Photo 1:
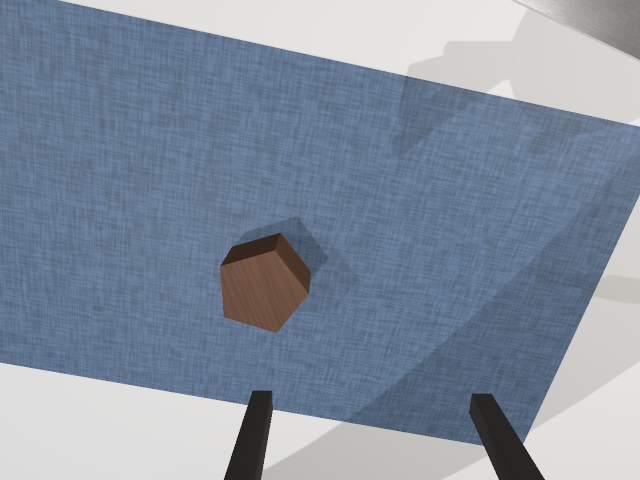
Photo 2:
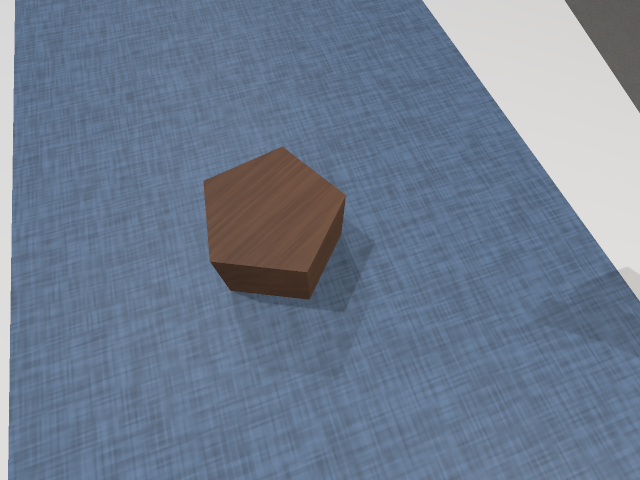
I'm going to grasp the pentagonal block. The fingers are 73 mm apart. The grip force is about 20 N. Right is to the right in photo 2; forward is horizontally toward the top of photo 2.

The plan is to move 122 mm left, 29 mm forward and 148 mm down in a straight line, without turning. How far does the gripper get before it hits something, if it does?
All the way
